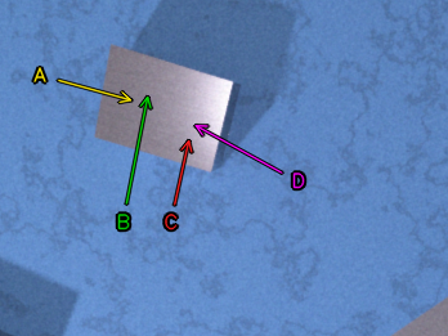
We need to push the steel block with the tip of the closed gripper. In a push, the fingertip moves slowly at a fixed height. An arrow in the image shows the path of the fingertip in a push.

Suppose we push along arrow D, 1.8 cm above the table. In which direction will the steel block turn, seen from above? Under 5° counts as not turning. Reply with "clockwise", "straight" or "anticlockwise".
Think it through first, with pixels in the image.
The push goes from [281, 172] to [196, 125].
In the image, it goes mostly left.
The center of mass is at [169, 110].
The push's line passes through the center of mass.
Pushing left, through the center of mass, slides it with almost no turn.
Answer: straight
